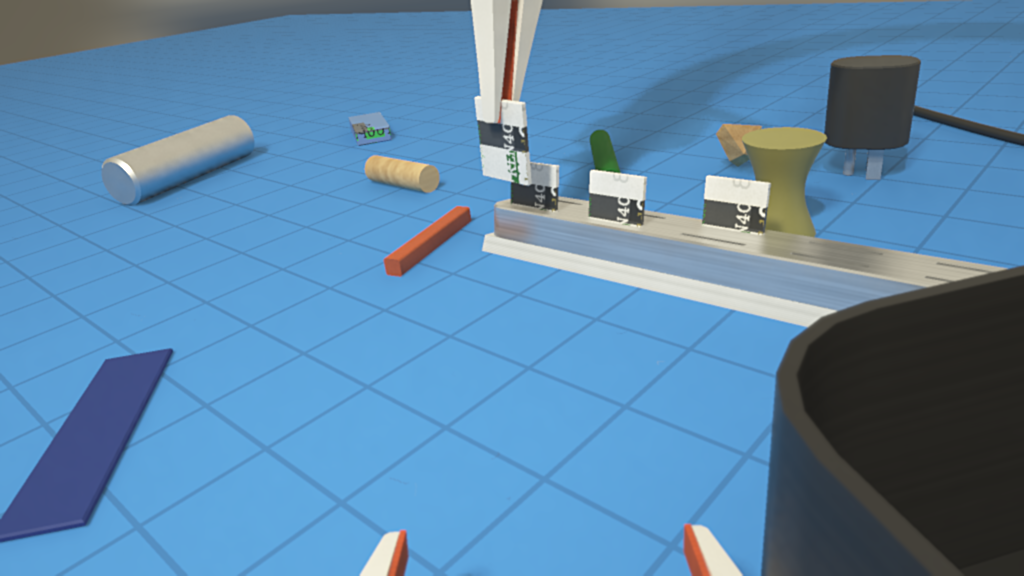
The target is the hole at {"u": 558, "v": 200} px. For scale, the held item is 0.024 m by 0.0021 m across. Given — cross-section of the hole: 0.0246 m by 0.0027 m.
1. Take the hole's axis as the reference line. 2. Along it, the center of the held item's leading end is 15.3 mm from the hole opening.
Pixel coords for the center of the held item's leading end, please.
(506, 179)

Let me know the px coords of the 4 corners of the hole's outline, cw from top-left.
(535, 197), (538, 196), (583, 204), (579, 205)

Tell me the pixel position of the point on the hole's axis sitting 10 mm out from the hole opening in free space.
(559, 178)

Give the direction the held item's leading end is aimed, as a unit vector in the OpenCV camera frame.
[0.09, 0.87, 0.48]

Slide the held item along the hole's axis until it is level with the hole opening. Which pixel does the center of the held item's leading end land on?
(506, 217)

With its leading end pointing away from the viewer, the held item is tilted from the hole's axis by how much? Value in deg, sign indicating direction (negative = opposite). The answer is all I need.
10.5

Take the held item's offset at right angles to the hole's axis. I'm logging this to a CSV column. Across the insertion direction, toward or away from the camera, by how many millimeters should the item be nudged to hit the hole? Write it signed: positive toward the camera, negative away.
-33

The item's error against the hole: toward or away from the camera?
Toward

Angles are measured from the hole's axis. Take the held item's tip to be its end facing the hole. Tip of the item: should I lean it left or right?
Left.

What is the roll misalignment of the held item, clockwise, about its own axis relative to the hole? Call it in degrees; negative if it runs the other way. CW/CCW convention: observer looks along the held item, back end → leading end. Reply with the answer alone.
2.6

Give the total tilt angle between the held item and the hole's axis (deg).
11.6 deg
